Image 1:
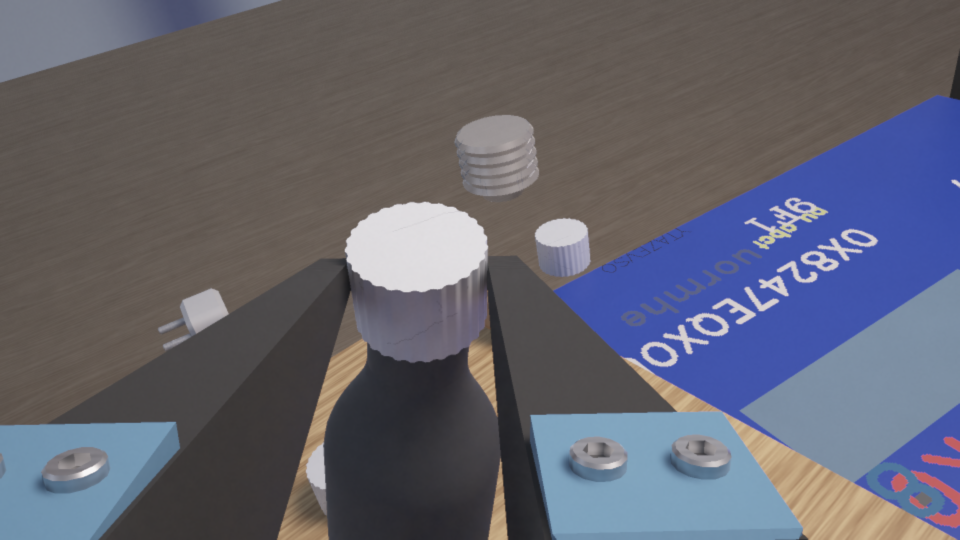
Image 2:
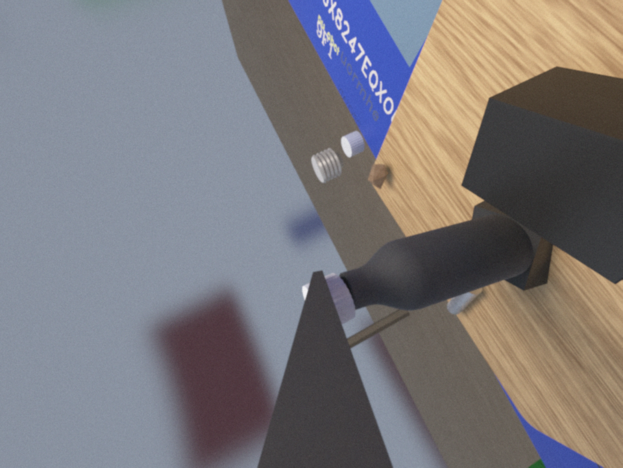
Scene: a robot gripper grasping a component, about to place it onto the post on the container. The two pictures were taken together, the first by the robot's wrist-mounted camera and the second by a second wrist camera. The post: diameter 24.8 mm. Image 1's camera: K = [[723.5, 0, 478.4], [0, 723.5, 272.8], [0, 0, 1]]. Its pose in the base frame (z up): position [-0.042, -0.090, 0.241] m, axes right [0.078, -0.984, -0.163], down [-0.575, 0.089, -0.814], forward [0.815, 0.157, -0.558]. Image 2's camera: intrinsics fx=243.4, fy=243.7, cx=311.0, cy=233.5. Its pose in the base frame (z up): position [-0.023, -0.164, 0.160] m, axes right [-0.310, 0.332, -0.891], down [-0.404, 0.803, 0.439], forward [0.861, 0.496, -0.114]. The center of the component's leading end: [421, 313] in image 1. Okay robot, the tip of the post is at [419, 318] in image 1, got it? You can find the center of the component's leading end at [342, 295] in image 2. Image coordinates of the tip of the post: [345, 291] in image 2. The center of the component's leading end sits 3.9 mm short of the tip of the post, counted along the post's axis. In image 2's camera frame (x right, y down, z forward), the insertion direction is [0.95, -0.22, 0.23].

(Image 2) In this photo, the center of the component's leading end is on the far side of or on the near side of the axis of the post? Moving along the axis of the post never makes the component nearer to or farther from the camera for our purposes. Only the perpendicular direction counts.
near side

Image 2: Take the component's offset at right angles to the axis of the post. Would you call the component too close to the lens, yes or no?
Yes

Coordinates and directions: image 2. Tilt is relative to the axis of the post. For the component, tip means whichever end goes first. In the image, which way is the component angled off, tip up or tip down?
Tip up

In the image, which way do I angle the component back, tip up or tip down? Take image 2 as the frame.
Tip down

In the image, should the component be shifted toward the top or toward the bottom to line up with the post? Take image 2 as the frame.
Toward the top

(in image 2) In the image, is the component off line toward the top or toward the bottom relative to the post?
Toward the bottom
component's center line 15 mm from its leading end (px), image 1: [418, 264]
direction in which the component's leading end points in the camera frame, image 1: [0.00, 0.75, 0.66]
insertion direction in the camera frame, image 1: [-0.09, 0.82, 0.57]
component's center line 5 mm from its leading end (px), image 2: [335, 298]
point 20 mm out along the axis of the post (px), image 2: [316, 300]
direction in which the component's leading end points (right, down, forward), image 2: [0.90, -0.33, 0.29]
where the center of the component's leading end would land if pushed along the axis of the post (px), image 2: [347, 293]
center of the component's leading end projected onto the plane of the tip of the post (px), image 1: [420, 326]
